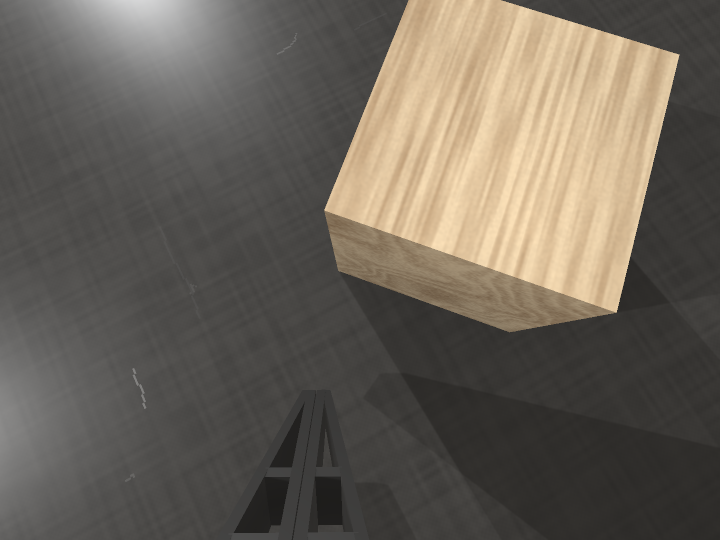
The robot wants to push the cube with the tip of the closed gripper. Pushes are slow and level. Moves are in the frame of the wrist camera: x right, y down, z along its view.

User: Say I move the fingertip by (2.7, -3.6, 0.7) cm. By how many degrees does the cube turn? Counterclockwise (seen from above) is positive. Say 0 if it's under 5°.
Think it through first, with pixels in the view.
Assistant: The push goes from (317, 401) to (426, 251).
In the view, it goes mostly up.
The center of mass is at (472, 185). Projected to the push's height, it's at (461, 203).
The push's line passes through the center of mass.
Pushing up, through the center of mass, slides it with almost no turn.
Answer: 0
